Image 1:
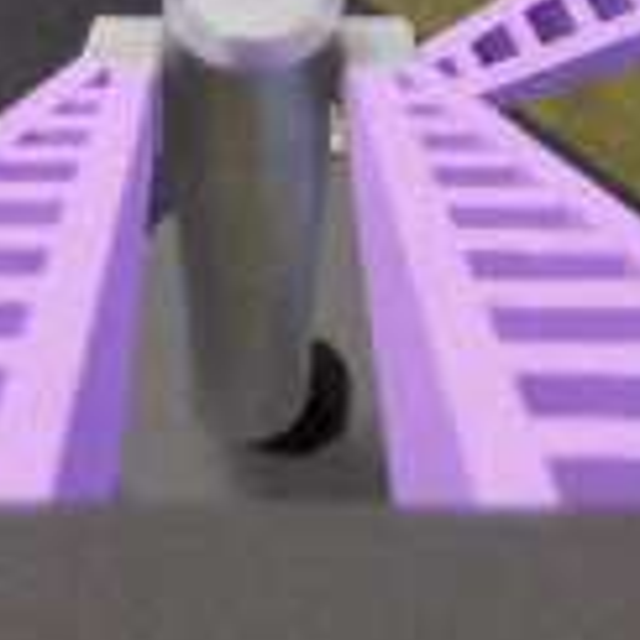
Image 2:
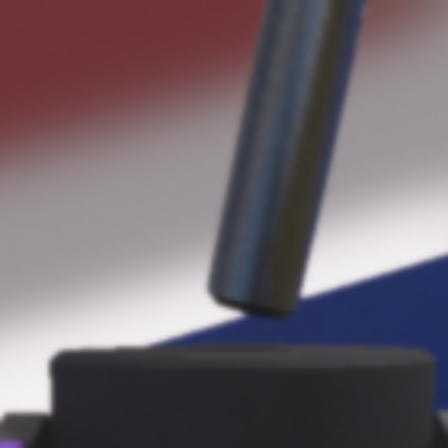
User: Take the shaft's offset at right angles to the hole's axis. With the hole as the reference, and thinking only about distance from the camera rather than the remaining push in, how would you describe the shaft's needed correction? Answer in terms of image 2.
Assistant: Closer to the camera

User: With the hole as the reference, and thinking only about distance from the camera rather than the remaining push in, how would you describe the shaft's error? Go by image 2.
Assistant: Further from the camera than the target

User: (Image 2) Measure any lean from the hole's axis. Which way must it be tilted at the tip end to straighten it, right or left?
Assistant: right

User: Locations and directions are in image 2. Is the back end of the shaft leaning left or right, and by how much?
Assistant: Right, 12°

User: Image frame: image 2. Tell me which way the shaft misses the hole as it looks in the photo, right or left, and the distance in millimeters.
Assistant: Right, 1.8 millimeters

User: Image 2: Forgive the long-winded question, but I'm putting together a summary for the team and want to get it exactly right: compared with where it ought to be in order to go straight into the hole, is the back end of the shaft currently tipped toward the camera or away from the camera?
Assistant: Toward

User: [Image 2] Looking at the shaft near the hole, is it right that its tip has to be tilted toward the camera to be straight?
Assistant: Yes
